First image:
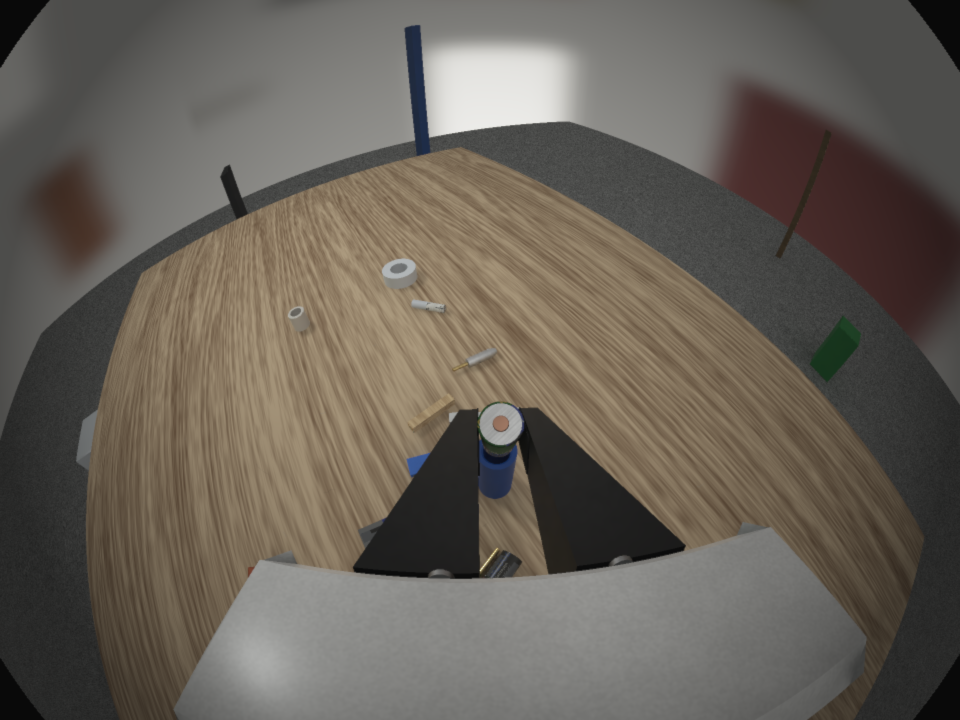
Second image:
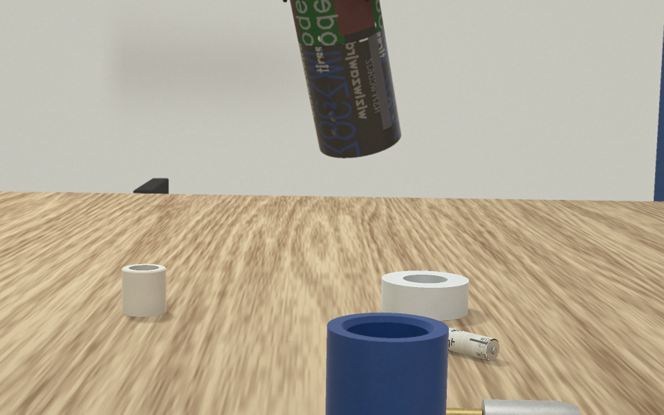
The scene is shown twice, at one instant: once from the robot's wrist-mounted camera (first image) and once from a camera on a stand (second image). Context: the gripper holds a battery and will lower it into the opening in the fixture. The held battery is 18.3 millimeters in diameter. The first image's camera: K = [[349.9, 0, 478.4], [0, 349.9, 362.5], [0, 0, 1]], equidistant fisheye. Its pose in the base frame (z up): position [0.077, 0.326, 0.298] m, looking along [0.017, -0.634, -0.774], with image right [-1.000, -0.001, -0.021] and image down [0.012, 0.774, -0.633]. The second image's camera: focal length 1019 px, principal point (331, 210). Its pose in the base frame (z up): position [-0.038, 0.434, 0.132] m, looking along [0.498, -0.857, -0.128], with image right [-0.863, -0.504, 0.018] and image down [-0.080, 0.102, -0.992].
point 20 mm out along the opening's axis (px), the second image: (389, 243)

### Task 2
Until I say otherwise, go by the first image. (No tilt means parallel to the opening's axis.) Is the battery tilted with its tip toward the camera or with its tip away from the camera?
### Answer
It's tilted 21° with its tip away from the camera.

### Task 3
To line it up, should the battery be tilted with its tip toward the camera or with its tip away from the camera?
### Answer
Tilt it 21° with its tip toward the camera.
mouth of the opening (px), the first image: (496, 450)
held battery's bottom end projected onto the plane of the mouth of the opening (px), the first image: (496, 470)
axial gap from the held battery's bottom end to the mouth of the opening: 44.4 mm
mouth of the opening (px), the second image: (387, 326)
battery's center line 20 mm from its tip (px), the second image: (344, 55)

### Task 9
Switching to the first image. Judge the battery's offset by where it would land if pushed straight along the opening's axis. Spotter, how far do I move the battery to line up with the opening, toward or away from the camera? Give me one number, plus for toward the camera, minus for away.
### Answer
-14.7 mm

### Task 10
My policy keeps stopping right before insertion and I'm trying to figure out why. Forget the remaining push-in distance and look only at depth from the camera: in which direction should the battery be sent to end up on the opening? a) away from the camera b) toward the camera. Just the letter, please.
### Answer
a
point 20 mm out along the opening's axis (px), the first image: (497, 437)
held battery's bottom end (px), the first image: (498, 441)
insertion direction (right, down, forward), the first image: [0.02, 0.63, 0.77]
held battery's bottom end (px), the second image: (360, 142)
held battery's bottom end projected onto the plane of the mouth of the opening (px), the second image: (356, 339)
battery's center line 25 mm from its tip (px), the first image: (499, 436)

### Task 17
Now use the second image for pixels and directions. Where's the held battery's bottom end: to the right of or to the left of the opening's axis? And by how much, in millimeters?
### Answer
left, 7.2 mm

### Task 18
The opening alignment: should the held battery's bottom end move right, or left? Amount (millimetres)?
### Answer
right, 7.2 mm
